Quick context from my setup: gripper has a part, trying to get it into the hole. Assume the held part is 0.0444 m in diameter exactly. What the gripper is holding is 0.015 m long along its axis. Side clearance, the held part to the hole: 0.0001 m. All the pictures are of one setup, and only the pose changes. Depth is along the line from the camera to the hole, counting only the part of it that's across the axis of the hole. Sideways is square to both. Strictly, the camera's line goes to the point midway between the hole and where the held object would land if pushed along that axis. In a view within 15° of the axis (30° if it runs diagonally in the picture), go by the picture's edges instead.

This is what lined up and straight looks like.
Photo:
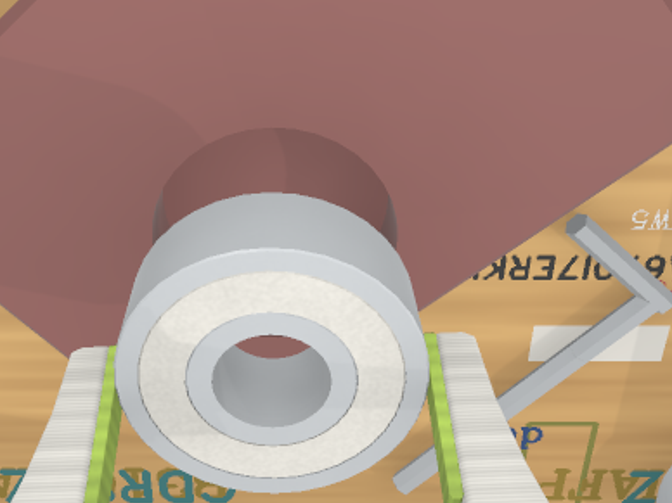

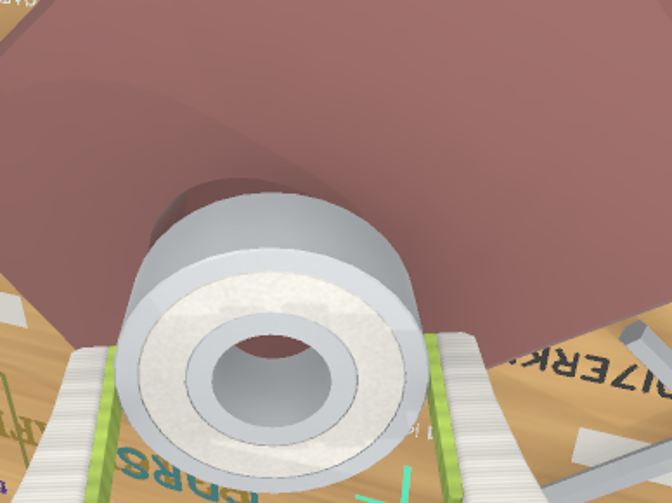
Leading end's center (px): [273, 316]
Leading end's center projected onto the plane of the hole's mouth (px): [293, 277]

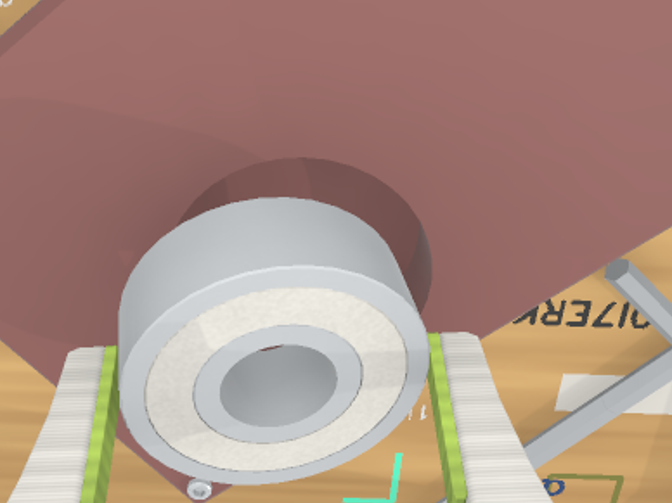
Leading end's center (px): [263, 312]
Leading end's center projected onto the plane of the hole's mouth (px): [264, 276]

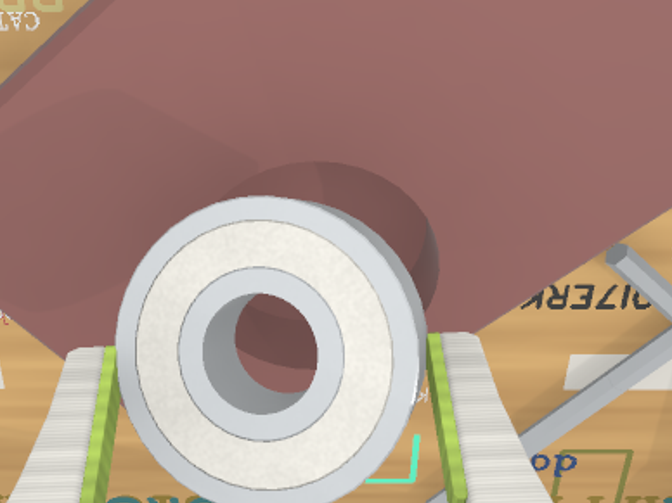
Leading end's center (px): [285, 339]
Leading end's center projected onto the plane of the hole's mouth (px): [285, 270]

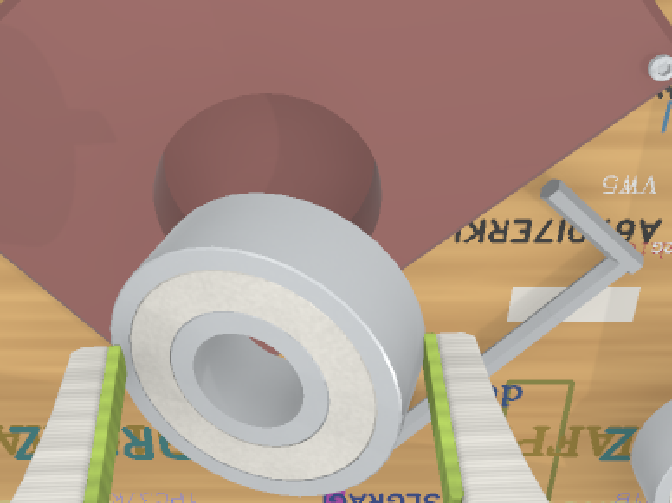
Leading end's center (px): [284, 317]
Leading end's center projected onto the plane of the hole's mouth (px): [284, 203]
